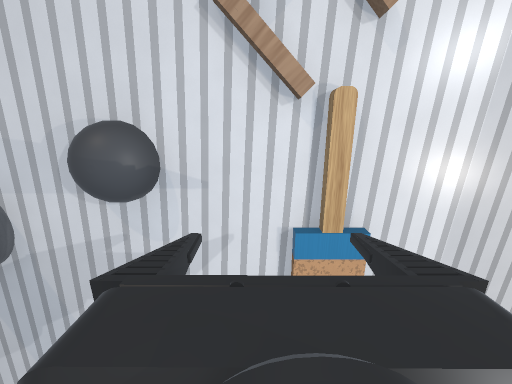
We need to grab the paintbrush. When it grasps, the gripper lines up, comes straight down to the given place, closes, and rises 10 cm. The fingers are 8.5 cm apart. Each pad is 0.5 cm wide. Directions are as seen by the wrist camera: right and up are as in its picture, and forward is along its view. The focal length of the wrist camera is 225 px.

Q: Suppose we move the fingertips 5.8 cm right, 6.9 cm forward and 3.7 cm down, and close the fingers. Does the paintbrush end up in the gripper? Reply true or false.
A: false

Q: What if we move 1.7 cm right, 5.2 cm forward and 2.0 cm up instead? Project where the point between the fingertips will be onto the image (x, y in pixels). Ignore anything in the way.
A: (290, 199)

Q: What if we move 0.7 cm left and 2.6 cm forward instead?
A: (262, 229)

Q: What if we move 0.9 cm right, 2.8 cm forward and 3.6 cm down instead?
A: (285, 280)

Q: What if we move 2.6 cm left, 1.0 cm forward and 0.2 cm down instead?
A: (233, 237)

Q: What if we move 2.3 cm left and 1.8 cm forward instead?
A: (237, 231)

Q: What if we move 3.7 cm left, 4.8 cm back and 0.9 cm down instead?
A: (184, 287)

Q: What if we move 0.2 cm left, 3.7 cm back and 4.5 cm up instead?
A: (279, 145)
